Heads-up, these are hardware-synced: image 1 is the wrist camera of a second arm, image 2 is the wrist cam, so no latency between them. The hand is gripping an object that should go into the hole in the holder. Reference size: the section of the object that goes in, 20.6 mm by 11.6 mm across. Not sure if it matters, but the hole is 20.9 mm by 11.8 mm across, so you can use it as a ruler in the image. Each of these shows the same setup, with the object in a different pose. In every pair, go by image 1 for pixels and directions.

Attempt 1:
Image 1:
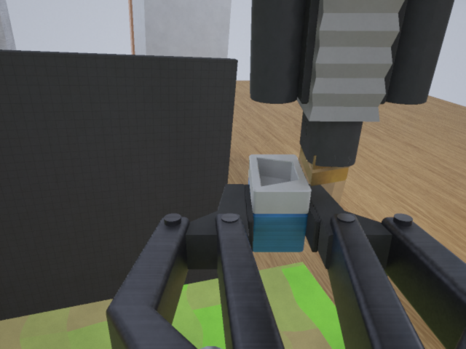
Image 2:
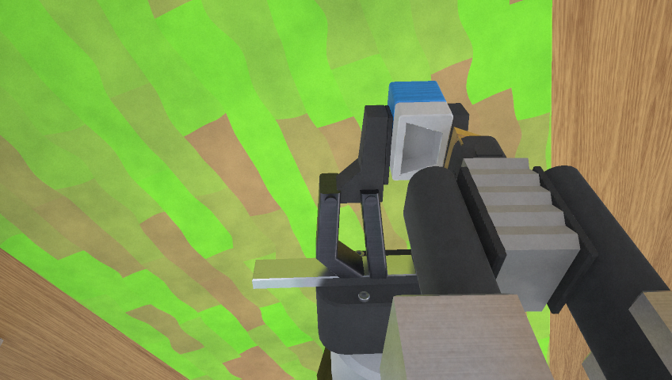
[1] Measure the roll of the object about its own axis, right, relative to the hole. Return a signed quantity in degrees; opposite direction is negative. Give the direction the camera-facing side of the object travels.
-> -1.5

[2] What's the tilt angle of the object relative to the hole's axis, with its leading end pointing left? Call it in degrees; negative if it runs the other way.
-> 0.0

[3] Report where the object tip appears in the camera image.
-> [322, 171]

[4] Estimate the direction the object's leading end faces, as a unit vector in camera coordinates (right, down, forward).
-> [0.00, 0.89, 0.46]

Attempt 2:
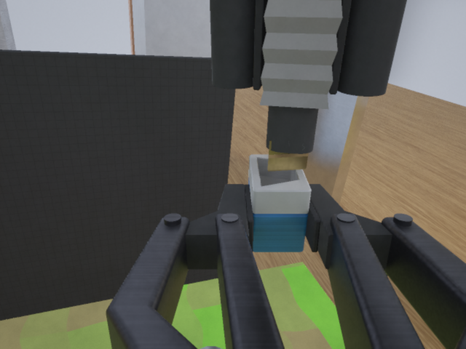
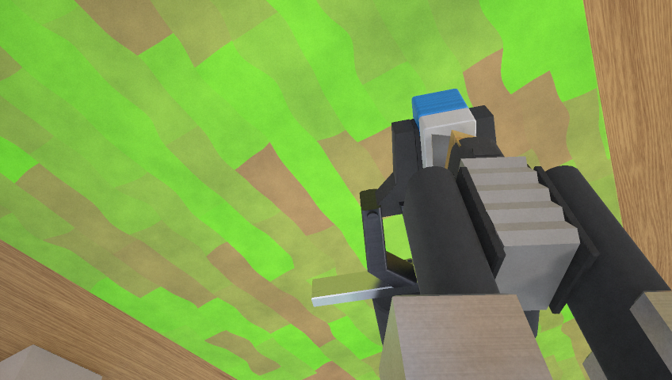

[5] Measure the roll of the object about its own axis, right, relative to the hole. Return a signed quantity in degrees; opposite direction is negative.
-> -10.3

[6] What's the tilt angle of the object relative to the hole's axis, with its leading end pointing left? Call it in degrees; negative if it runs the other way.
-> 0.7

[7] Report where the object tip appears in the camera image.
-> [287, 160]

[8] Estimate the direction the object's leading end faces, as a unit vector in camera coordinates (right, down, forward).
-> [-0.01, 0.89, 0.45]

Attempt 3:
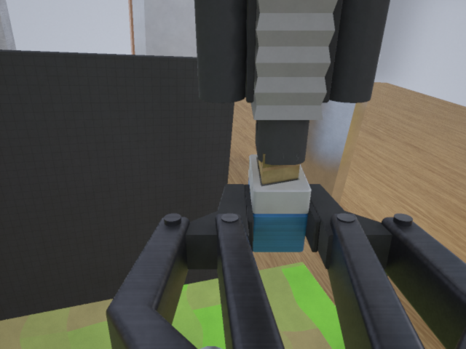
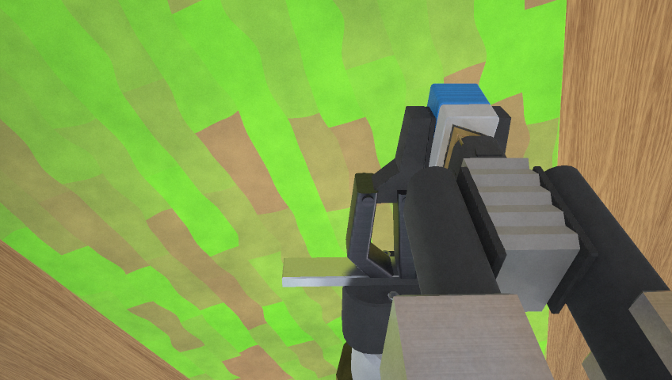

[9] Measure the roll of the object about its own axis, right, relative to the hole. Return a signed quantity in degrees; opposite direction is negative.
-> 0.0

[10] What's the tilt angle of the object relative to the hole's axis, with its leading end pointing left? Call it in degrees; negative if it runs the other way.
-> 0.0

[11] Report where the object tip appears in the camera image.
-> [277, 169]

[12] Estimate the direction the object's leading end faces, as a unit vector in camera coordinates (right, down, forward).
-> [0.00, 0.89, 0.46]

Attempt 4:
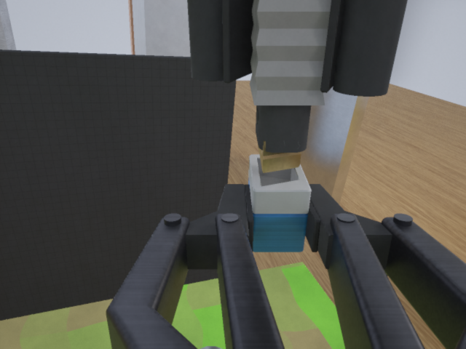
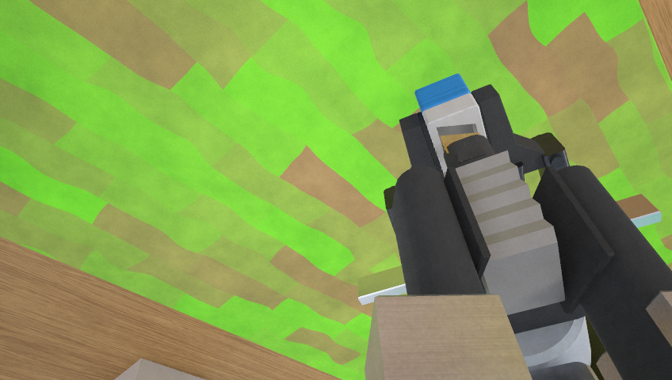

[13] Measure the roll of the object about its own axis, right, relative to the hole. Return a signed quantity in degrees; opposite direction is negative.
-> 0.0

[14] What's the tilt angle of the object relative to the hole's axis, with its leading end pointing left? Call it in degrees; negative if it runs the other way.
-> 0.0

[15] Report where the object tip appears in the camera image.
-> [277, 159]

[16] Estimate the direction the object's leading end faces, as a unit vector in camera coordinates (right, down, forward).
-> [0.00, 0.89, 0.46]
